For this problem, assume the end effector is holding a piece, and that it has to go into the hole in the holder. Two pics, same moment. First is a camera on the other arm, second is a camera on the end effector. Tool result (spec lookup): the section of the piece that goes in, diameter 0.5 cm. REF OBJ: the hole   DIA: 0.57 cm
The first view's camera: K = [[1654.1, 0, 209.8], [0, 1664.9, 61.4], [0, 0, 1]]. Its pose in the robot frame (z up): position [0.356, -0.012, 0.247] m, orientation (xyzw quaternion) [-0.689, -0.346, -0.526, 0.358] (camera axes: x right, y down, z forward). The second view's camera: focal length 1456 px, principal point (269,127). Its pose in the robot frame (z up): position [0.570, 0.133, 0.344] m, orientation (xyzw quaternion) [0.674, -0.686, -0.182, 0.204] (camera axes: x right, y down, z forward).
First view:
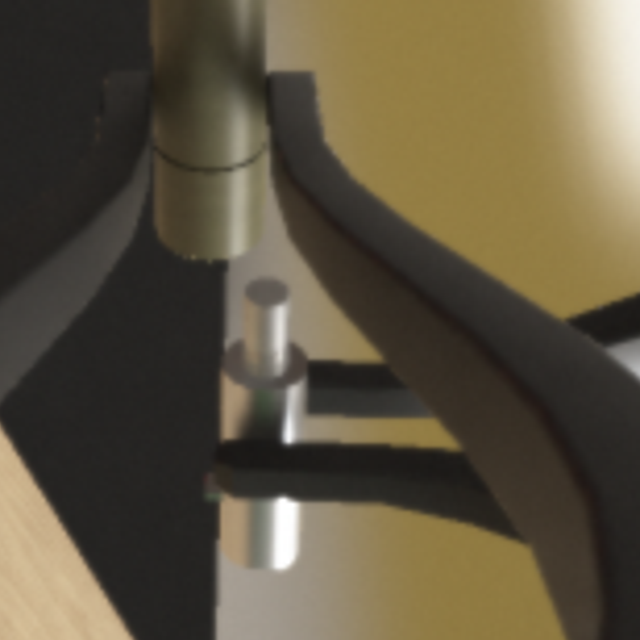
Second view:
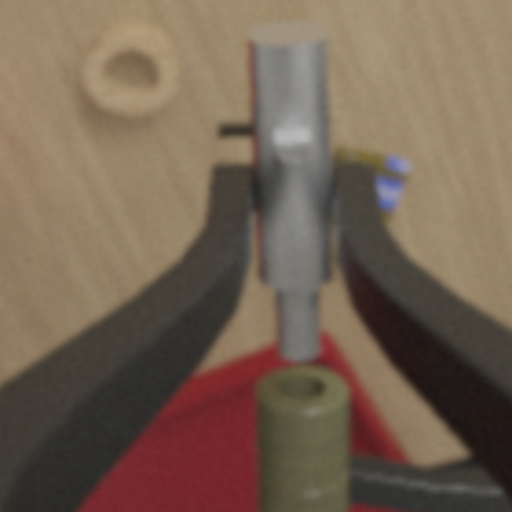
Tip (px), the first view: (267,292)
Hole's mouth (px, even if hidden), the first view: (210,229)
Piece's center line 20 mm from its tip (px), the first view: (263,432)
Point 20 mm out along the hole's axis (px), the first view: (210,379)
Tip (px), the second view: (299,351)
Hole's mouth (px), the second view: (302,387)
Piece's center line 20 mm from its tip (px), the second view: (293,186)
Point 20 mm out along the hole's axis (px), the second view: (300,233)
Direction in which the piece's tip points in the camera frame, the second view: [0.04, 0.94, 0.33]
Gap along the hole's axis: 8.1 mm
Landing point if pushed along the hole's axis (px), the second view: (299,413)
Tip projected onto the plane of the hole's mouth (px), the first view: (268,229)
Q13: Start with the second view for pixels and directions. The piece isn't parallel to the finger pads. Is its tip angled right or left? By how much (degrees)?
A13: 1 deg right
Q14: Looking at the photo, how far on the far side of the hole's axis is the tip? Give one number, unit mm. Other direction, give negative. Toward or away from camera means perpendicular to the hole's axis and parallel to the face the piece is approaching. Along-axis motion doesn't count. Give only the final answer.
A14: -5.9
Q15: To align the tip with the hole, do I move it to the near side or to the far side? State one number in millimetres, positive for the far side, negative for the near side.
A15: 5.9
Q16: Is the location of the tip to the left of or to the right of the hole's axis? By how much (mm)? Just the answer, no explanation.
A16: 0.3 mm left
